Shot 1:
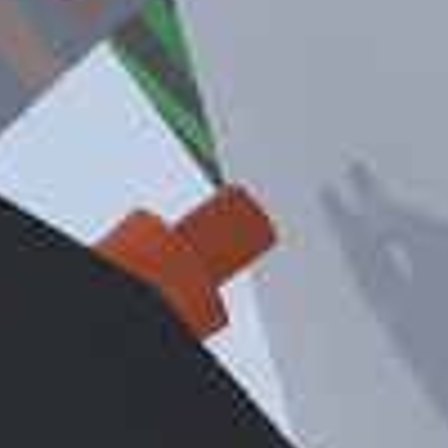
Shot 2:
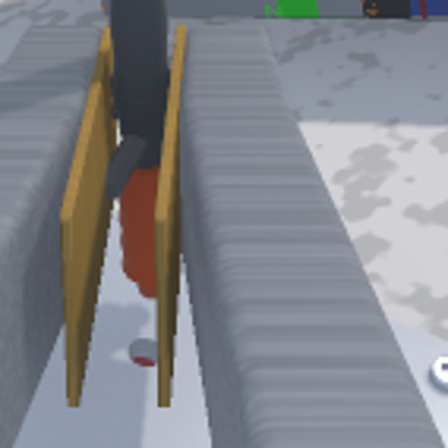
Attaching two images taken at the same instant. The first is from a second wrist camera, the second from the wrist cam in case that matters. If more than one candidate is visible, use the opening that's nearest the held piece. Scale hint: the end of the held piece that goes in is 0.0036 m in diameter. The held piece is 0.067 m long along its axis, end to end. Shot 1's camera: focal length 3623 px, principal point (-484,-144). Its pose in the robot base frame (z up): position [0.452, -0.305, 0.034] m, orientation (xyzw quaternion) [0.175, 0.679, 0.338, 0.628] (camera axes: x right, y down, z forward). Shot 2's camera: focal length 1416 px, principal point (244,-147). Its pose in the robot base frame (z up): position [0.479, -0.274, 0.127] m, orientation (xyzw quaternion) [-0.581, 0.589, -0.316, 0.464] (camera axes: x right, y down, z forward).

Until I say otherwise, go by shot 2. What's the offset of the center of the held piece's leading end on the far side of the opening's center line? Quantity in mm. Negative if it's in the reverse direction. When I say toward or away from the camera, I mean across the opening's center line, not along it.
6.5

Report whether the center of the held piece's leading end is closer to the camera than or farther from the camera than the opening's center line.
Farther

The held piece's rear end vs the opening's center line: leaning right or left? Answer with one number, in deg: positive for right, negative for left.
-9

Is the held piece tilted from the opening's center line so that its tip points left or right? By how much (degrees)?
Right, 9 degrees

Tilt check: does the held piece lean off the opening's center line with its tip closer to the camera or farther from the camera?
Farther

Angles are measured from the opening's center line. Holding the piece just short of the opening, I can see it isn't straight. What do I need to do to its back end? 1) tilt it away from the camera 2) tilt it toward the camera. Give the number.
1
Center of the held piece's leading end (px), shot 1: (252,214)
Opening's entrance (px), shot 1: (373,204)
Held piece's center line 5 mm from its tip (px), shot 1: (169,275)
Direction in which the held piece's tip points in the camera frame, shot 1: [0.81, -0.55, 0.21]
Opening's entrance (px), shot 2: (145,352)
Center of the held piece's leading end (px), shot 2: (153,287)
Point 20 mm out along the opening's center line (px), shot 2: (170,222)
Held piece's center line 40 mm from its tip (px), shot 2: (138,25)
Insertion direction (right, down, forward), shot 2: [-0.17, 0.86, 0.48]
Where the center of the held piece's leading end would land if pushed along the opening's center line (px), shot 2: (149,308)
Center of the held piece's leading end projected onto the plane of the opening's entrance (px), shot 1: (315,184)
